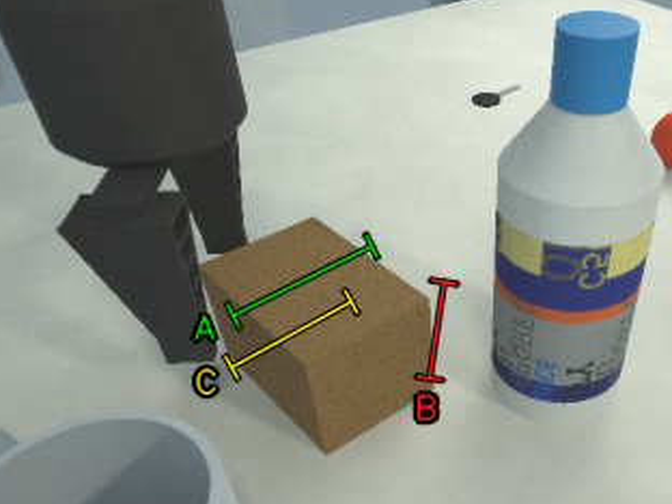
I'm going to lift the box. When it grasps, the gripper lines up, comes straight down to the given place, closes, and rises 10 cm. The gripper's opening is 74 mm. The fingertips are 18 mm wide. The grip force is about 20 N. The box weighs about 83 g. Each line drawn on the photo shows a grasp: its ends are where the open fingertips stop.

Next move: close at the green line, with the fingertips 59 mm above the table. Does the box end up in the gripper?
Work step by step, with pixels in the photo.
Open fingertips: (233, 315) and (371, 246)
Way in: clear.
Between the pads: nothing. They close 3 mm short of it.
Answer: No
